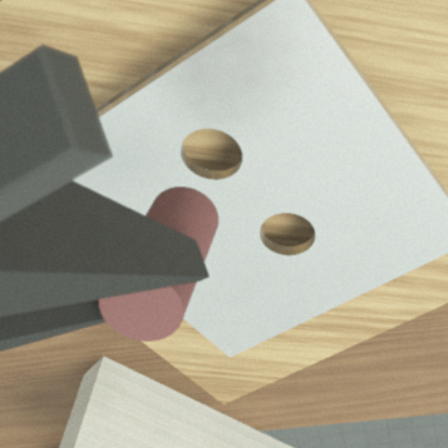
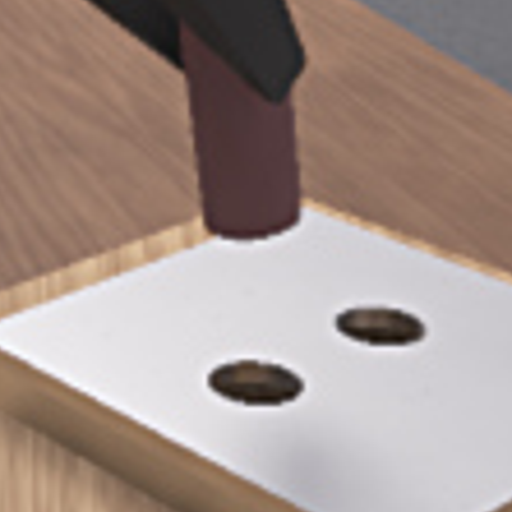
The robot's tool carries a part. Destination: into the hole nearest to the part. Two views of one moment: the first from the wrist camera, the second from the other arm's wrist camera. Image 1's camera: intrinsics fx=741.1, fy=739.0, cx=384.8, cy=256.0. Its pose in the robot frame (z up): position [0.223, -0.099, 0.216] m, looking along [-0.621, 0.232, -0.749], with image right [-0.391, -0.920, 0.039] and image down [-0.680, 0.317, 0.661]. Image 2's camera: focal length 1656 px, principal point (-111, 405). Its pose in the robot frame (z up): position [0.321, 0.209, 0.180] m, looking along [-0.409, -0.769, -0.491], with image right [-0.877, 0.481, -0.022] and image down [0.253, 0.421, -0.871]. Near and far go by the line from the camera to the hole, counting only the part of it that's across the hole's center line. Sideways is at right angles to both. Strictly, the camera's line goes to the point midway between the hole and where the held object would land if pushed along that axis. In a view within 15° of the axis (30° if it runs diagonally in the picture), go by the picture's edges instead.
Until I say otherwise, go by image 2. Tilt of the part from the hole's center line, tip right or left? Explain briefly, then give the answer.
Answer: Tip at (252, 218)
20 mm back along its center line: (242, 117)
If it were straight, that would be at (262, 113)
The difference has a component of 19.7 px left
At about 5.75 px/mm, that's 19.7 / 5.75 = 3.4 mm
Its back end leans asin(3.4 / 20) = 10° that way, so its tip points right
Answer: right
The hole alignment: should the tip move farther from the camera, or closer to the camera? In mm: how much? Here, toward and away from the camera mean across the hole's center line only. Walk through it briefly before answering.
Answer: Image 2: tip at (252, 218), hole at (255, 382)
Image 1: tip at (185, 216), hole at (211, 154)
Let g be the gap along the axis, d the offset away from image 2's camera, and s the offset to the right in image 2
s ≈ -3.3 mm
In image 2 it looks 30.1 mm out along the axis: 0.88 g + 0.47 d = 30.1
In image 1 it looks -2.9 mm across the axis (right is positive): 1.0 d + 0.02 s = -2.9
Solving: g = 35.7 mm, d = -2.8 mm
Answer: farther, 2.8 mm
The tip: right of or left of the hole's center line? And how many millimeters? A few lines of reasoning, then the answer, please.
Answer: Tip at (252, 218), hole at (255, 382)
Gap along the axis ≈ 35.7 mm
Pushed straight in, it lands at (237, 388)
Its miss has a component of 17.5 px left
Scale that way ≈ 5.25 px/mm
Offset = 17.5 / 5.25 = 3.3 mm
Answer: left, 3.3 mm
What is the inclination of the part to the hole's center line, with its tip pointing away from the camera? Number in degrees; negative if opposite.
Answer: 5
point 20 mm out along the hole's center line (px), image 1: (202, 193)
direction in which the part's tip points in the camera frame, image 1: [-0.01, -0.51, 0.86]
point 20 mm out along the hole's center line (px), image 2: (264, 290)
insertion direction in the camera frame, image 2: [0.02, 0.87, 0.49]
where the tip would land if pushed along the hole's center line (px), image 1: (204, 143)
